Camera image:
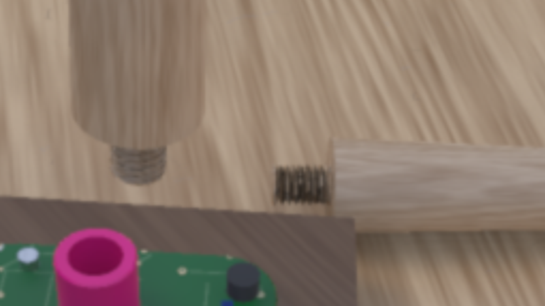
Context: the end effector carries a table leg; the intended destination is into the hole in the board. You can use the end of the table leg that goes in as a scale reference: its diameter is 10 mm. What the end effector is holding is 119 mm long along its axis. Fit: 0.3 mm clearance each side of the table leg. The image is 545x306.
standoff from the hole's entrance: 19.5 mm
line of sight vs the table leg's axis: 50 degrees
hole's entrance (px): (95, 255)
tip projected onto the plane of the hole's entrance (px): (142, 246)
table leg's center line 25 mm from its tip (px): (138, 51)
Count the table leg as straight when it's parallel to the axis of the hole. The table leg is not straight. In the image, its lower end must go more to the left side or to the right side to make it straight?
right
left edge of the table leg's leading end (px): (111, 169)
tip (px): (138, 169)
